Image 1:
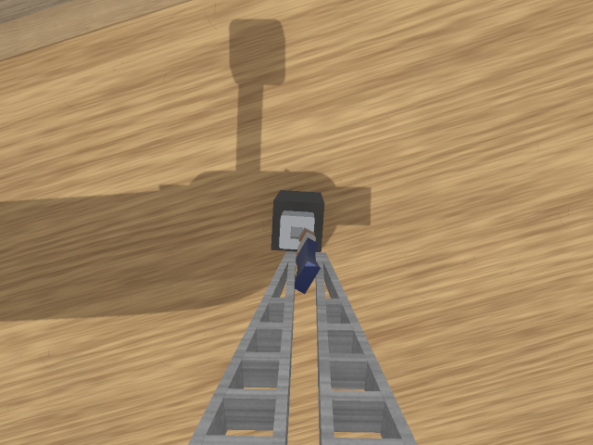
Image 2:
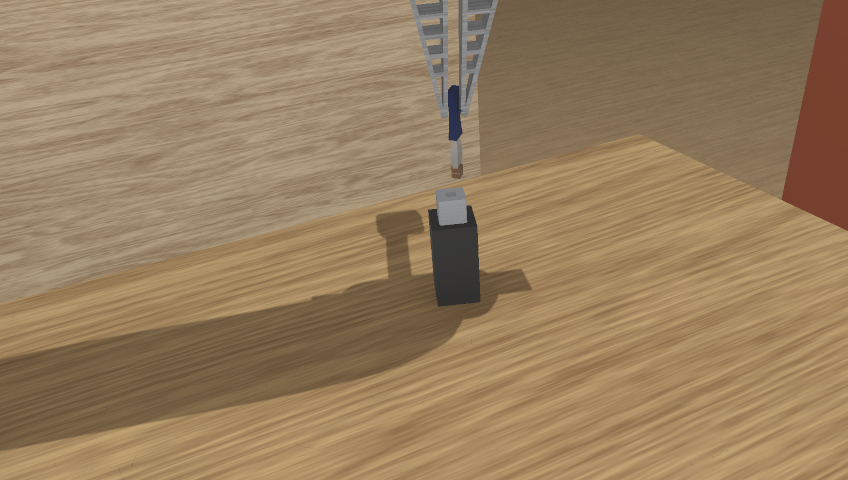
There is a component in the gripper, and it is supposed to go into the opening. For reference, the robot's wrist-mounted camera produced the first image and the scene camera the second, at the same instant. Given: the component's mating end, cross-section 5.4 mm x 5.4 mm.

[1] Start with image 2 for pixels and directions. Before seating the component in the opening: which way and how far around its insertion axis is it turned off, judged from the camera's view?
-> clockwise 26°
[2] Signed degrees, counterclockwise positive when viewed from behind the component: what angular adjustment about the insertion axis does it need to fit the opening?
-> +26
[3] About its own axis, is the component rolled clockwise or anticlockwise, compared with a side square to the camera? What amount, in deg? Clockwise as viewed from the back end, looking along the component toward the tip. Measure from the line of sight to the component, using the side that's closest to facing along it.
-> Unclear from this view: somewhere between 50° clockwise and 2° anticlockwise. I'd look again from closer, or from another side.
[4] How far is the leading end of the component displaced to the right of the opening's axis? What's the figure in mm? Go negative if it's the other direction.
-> 4.7
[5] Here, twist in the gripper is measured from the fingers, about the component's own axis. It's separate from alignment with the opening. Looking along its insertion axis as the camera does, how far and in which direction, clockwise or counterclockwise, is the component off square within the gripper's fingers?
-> It's 29° clockwise off square in the fingers.
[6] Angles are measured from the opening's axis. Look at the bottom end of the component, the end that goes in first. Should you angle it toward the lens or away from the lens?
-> toward
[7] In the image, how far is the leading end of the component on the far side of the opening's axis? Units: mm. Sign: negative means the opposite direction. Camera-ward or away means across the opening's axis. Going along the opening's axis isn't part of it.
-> 2.2
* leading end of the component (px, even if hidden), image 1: (306, 234)
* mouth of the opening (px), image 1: (296, 233)
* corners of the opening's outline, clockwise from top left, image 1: (290, 226), (303, 227), (302, 239), (290, 238)
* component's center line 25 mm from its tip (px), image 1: (306, 250)
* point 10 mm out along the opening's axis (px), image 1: (296, 237)
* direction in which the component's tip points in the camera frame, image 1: [0.01, -0.21, 0.98]
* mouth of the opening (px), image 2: (450, 194)
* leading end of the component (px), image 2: (457, 176)
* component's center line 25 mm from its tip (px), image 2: (455, 138)
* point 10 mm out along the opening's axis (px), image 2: (449, 179)
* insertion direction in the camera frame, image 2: [0.07, 0.87, 0.49]
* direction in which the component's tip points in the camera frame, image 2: [0.06, 0.84, 0.54]
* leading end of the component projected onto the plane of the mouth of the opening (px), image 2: (458, 192)
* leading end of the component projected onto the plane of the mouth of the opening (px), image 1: (306, 230)
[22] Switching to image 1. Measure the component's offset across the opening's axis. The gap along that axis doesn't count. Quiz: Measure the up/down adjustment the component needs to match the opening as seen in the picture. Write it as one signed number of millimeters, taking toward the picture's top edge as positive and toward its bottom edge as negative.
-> -1.5 mm
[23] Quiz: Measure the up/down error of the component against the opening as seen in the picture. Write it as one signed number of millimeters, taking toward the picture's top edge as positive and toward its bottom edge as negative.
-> +1.5 mm
